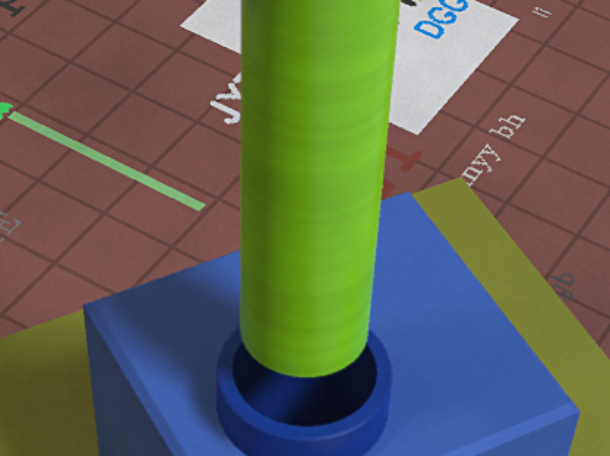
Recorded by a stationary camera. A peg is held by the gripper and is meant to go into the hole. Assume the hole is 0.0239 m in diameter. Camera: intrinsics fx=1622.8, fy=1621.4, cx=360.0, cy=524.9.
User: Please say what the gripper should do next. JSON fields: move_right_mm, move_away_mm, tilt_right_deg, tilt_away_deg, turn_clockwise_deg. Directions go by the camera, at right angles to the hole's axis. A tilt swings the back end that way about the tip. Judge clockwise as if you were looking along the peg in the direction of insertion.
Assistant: {"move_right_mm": 0.5, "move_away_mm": -0.7, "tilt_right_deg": 0, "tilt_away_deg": 0, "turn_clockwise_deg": 0}

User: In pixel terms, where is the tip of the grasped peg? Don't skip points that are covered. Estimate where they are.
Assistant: x=304, y=327

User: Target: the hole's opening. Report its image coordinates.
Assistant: x=304, y=369

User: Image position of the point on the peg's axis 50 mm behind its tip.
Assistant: x=316, y=79

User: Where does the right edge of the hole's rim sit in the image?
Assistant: x=377, y=373

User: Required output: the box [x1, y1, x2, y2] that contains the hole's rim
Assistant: [232, 314, 376, 426]

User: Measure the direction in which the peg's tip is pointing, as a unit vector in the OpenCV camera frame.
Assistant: [-0.06, 0.57, 0.82]

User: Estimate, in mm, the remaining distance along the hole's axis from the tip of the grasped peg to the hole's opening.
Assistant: 9.3 mm

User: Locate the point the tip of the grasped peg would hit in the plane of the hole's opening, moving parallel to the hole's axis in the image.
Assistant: x=302, y=365

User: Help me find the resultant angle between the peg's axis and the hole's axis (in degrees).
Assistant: 0°
